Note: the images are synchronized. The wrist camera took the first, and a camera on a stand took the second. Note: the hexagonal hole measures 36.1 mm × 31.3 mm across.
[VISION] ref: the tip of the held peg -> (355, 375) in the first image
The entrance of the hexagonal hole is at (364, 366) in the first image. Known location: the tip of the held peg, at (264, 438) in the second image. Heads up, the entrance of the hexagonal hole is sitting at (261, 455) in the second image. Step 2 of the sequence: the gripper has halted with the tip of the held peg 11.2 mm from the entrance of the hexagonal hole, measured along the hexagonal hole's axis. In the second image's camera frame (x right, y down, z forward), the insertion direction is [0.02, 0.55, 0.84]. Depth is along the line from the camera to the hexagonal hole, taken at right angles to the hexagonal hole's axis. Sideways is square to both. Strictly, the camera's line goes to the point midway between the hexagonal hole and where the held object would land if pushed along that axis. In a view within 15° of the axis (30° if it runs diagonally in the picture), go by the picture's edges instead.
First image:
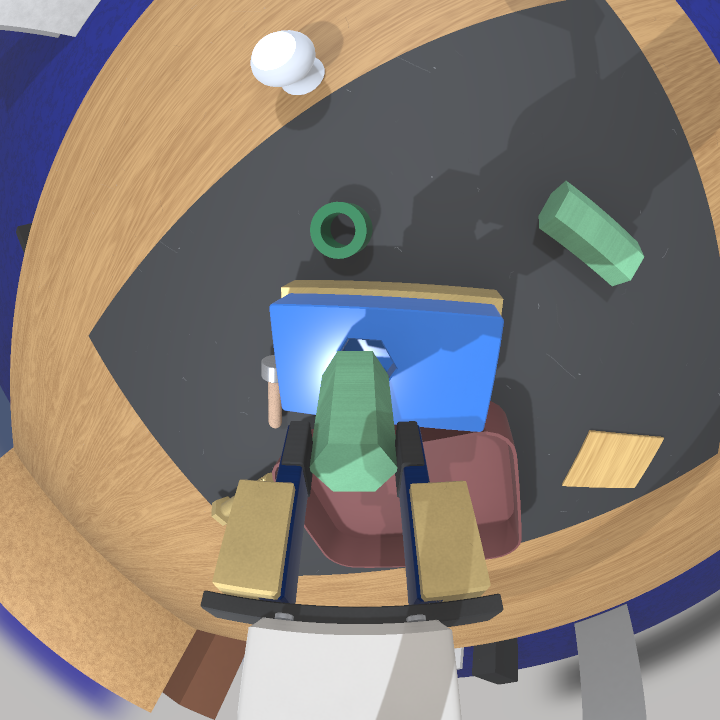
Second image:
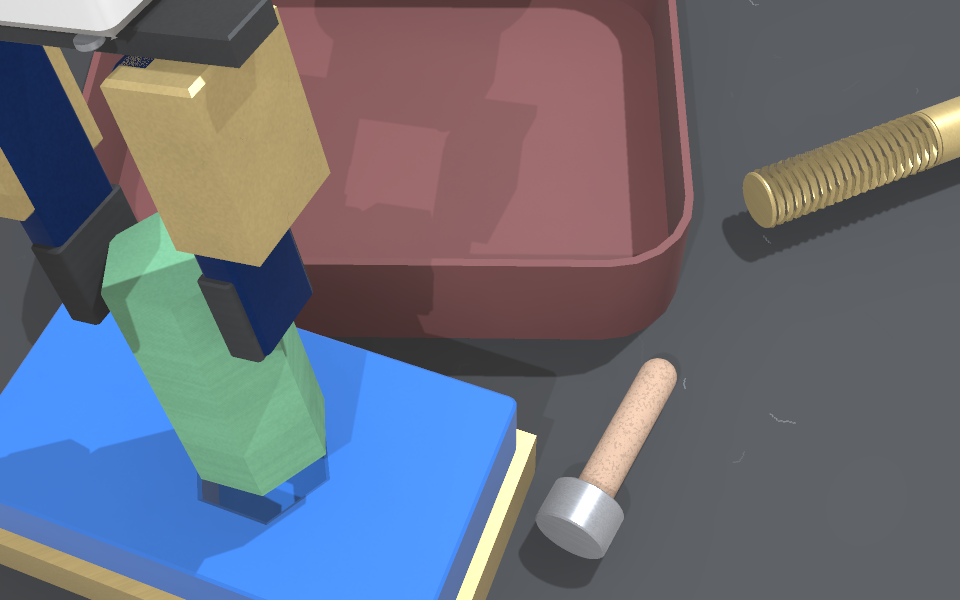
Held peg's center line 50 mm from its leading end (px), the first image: (353, 445)
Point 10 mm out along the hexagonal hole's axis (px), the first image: (360, 374)
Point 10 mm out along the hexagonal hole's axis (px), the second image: (254, 437)
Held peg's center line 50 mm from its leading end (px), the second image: (197, 295)
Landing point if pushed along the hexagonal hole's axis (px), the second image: (271, 458)
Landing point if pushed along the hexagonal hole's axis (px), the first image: (359, 366)

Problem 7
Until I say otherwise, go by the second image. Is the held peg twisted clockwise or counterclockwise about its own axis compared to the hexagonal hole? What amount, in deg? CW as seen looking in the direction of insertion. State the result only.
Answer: Clockwise, 1°

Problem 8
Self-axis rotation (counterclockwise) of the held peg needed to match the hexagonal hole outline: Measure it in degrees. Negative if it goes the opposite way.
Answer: 1

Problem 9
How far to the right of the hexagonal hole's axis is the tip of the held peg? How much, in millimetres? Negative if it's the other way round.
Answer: 2

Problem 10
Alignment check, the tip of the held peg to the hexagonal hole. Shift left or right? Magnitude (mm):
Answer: Left, 2 mm

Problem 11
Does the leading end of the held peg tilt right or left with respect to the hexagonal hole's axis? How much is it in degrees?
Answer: Right, 3°

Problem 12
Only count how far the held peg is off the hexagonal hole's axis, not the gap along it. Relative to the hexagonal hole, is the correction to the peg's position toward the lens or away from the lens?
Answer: Away from the lens

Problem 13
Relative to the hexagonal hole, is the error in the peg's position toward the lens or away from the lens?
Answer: Toward the lens

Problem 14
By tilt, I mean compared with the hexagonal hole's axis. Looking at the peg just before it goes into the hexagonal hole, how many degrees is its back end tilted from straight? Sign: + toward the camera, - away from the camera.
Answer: -15°
